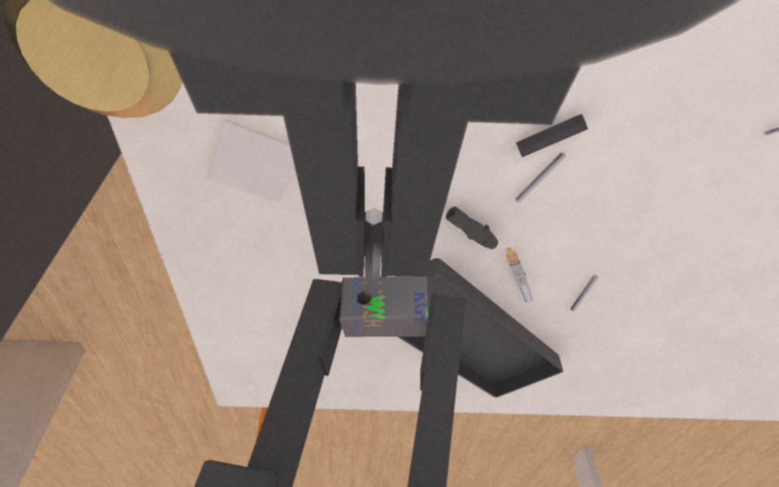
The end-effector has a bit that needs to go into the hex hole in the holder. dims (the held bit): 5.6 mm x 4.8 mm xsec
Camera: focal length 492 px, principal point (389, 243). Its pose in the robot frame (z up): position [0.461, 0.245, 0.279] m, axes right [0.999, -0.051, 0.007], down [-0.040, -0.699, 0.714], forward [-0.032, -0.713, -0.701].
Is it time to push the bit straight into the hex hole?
Not yet. Swing the bit's back end 4 degrees left and 9 degrees away from the camera, pivoting on its tip. Shift the bit 3.4 mm left. Then push it straight in.
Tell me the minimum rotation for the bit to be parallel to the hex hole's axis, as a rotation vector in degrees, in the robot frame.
[-8, -1, 5]
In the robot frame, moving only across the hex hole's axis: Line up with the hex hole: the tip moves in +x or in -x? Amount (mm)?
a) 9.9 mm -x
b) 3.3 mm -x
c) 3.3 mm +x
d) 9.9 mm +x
b
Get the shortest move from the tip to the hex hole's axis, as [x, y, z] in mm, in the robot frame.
[-3.3, -0.1, 0.6]
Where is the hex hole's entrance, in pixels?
(363, 297)
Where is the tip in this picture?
(372, 289)
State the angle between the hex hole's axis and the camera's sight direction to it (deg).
28 degrees
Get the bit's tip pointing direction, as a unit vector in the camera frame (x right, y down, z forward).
[-0.04, 0.44, 0.90]
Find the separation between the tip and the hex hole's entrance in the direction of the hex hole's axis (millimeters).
4.7 mm
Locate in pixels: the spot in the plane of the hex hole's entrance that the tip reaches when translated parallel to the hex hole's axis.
(373, 295)
